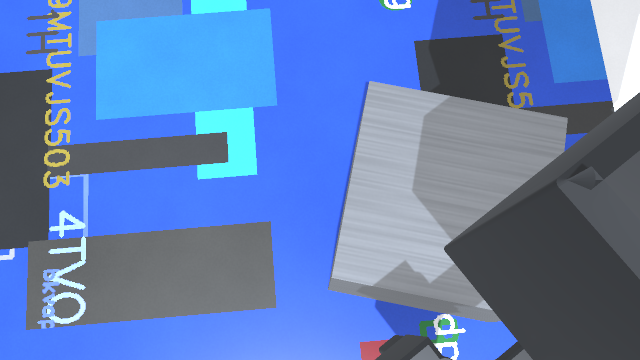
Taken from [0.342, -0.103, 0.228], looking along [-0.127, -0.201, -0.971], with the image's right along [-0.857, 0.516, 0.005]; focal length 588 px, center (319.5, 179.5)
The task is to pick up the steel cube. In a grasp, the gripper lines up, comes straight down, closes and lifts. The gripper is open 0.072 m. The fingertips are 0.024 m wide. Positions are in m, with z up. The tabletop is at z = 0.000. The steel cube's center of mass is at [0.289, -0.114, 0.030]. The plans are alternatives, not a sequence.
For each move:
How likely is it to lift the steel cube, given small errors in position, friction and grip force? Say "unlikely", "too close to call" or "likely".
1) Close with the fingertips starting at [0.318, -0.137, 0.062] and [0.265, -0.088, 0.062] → too close to call
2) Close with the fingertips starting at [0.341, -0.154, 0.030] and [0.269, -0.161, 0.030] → unlikely
